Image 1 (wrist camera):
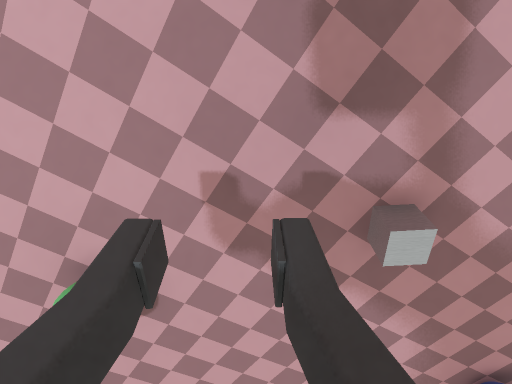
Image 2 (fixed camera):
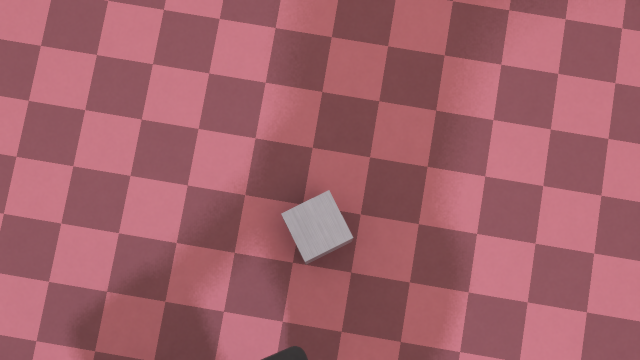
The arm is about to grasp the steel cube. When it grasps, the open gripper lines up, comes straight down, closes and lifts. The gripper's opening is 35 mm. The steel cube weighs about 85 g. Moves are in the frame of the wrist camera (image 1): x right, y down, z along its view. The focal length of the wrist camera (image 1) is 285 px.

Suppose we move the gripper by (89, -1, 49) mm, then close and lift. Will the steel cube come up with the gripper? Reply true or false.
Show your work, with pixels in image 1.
Open fingertips: (375, 221) and (444, 221)
Their height above the table: 13 mm
Way in: clear.
The fingers overlap it by 9 mm from their tips.
Width at the pads: 21 mm
Once gripped, the pads press on it head-on.
Weight: about 85 g
Center of mass: (398, 234), 8 mm horizontally from the middle of where it's gripped
The pads can hold that.
Answer: true

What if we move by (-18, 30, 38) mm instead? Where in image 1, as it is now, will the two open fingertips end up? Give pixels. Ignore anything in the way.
(153, 290) and (229, 290)

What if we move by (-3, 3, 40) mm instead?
(185, 232) and (259, 232)

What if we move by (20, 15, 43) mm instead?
(235, 255) and (308, 255)

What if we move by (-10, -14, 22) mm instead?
(157, 196) and (243, 196)
